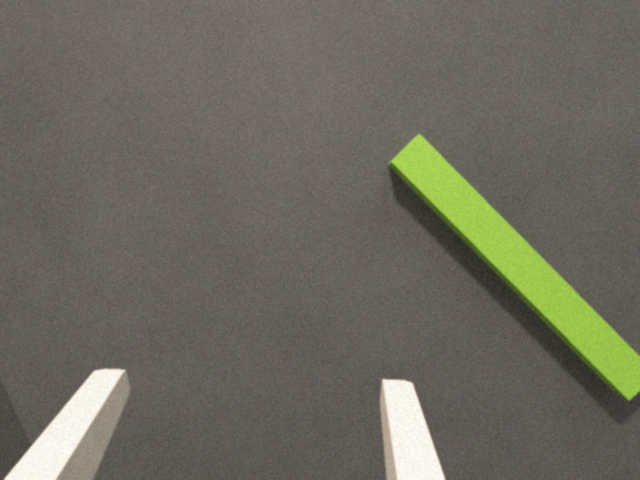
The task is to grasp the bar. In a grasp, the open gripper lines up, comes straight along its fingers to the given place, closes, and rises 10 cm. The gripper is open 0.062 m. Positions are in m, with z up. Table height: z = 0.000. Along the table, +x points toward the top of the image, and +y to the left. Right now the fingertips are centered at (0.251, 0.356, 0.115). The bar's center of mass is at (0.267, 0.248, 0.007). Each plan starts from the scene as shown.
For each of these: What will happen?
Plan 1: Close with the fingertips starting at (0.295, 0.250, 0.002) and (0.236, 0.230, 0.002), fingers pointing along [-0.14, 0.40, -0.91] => A finger hits the bar on the way in.
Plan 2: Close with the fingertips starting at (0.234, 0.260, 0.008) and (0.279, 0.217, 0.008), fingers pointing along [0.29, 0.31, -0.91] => It's held firmly, and lifts cleanly.
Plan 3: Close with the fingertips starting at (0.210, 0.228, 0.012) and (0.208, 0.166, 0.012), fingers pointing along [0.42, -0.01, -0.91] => A finger catches its edge, and pushes it aside.
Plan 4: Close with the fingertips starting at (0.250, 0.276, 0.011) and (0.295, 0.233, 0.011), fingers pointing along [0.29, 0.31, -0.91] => It's held firmly, and lifts cleanly.
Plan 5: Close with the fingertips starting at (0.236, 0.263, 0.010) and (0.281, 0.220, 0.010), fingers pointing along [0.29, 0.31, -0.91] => It's held firmly, and lifts cleanly.
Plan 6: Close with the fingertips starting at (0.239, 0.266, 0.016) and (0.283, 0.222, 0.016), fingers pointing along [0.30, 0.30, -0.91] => The fingers miss it, and close on air.
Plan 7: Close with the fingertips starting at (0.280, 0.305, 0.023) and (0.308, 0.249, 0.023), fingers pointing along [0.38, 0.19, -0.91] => The fingers miss it, and close on air.
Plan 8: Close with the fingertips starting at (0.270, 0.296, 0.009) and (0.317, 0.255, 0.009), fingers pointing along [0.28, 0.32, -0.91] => It's held firmly, and lifts cleanly.
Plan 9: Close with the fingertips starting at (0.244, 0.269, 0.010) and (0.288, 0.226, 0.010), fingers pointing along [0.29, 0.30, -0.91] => It's held firmly, and lifts cleanly.
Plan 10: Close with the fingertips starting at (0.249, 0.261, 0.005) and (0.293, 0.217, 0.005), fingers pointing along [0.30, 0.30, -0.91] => It's held firmly, and lifts cleanly.
